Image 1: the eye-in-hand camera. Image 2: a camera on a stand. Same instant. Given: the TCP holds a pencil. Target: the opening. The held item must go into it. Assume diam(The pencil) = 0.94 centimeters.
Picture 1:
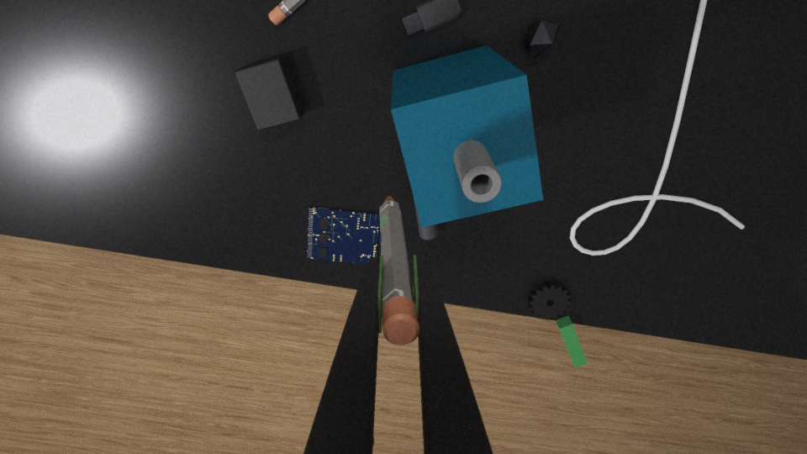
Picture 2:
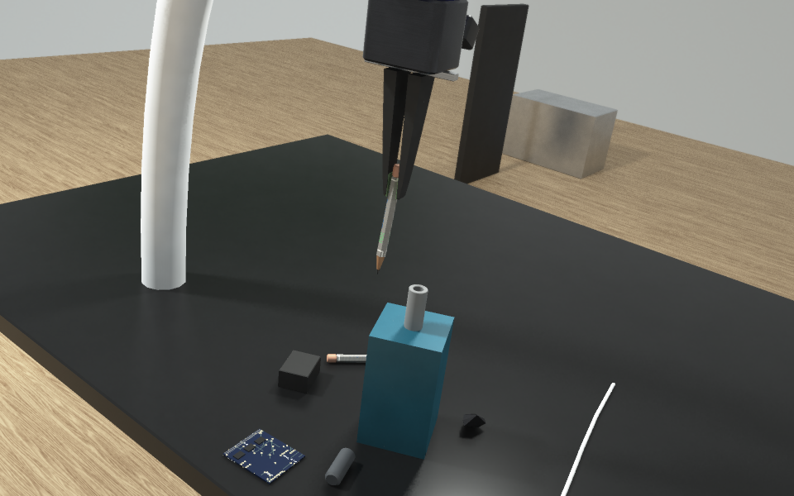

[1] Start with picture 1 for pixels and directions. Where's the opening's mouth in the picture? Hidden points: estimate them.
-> (482, 185)

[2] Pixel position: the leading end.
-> (388, 195)

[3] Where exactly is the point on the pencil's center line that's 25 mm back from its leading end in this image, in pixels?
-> (390, 214)

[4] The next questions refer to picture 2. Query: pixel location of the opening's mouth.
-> (418, 288)

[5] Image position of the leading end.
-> (377, 273)

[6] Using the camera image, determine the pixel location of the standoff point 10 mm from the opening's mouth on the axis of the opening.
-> (419, 279)

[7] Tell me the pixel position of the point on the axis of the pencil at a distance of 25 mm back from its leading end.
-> (382, 249)

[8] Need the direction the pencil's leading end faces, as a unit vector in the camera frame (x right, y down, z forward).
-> [-0.19, 0.91, 0.37]

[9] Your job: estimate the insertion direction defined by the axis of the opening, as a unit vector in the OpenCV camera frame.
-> [-0.11, 0.90, 0.41]

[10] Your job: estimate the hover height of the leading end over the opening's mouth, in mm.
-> 2.9

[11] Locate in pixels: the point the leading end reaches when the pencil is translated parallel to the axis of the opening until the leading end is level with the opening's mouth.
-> (377, 276)

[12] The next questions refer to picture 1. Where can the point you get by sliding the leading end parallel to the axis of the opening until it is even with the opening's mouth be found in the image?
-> (389, 193)

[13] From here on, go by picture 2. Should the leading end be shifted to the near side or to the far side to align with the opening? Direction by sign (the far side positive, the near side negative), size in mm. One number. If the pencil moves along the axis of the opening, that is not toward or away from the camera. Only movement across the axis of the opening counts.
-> -14.1

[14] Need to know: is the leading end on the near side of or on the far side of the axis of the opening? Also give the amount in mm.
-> 14.1 mm to the far side

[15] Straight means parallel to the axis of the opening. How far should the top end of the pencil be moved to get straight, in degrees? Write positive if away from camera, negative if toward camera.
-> -3°

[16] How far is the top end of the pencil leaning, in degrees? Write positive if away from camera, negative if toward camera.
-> +3°
